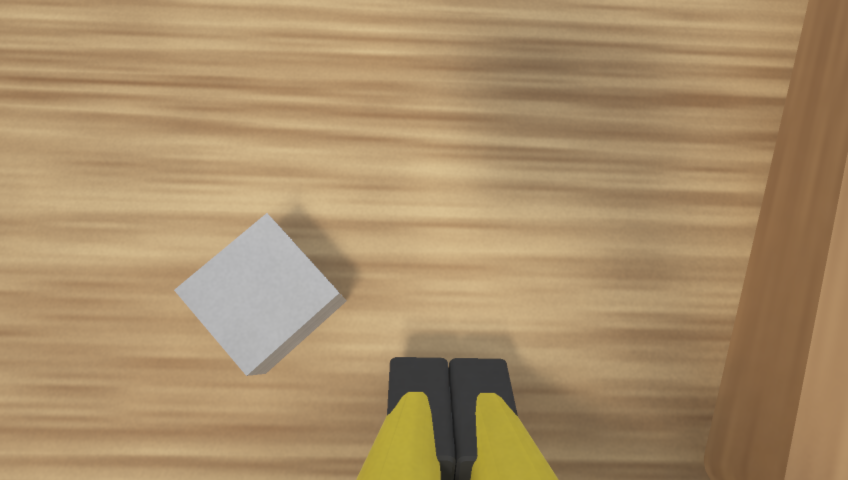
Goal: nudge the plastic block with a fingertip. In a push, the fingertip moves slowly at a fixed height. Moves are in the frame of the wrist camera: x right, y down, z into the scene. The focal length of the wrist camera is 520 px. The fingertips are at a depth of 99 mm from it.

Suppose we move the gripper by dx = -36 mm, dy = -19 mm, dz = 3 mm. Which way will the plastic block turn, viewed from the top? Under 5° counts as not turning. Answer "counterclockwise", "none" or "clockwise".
counterclockwise

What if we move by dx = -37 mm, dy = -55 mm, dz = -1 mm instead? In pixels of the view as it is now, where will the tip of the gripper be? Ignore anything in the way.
(248, 82)
